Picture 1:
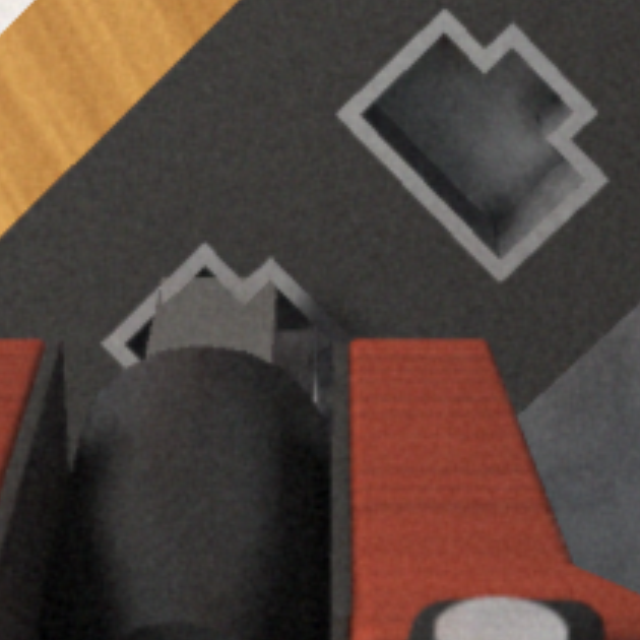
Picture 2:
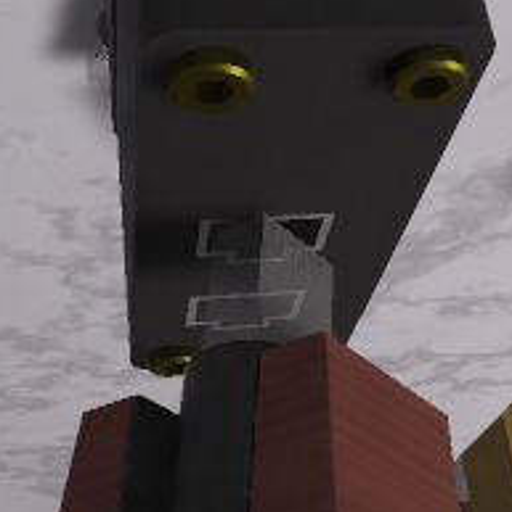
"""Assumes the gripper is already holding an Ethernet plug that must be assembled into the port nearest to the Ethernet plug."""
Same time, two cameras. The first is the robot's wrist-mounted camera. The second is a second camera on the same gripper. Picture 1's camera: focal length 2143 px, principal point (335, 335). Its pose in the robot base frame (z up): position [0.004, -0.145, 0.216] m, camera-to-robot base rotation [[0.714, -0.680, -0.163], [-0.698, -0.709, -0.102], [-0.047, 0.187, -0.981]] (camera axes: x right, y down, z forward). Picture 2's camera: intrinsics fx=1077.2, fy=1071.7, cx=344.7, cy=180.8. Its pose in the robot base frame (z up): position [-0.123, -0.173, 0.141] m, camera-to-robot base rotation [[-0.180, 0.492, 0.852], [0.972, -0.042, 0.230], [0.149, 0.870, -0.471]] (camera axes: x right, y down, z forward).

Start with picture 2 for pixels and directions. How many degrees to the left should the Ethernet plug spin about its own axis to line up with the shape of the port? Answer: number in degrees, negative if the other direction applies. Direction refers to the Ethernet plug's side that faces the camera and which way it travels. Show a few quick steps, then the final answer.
Across its leading end, its midline runs from (242, 260) to (308, 234)
Matched to the port, that would run from (270, 270) to (280, 224)
So it's rolled about 45° to the right
Answer: 45
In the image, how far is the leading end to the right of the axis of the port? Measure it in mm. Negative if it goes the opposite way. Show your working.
Leading end at (274, 247), port at (264, 235)
Gap along the axis ≈ 1.5 mm
Pushed straight in, it lands at (273, 235)
Its miss has a component of 9.1 px to the right
Scale that way ≈ 9.57 px/mm
Offset = 9.1 / 9.57 = 1.0 mm
Answer: 1.0
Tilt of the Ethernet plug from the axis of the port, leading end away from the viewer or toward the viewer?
away
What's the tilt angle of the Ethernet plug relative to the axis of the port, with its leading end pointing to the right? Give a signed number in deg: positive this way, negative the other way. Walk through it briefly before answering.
Leading end at (274, 247)
10 mm back along its center line: (269, 331)
If it were straight, that would be at (286, 337)
The difference has a component of 16.6 px to the left
At about 10.1 px/mm, that's 16.6 / 10.1 = 1.6 mm
Its rear end leans asin(1.6 / 10) = 9° that way, so its leading end points to the right
Answer: 9
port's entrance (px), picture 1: (234, 375)
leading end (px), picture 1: (221, 368)
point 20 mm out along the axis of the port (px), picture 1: (197, 457)
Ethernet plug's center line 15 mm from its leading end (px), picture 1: (207, 486)
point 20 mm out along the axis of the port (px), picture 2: (287, 420)
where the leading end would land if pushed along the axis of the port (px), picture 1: (223, 362)
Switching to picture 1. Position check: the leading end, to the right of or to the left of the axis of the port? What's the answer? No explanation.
left
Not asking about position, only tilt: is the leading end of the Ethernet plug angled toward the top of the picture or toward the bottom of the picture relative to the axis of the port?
up
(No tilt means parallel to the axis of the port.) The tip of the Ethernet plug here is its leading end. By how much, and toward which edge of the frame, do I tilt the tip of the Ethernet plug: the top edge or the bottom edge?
13° toward the bottom edge
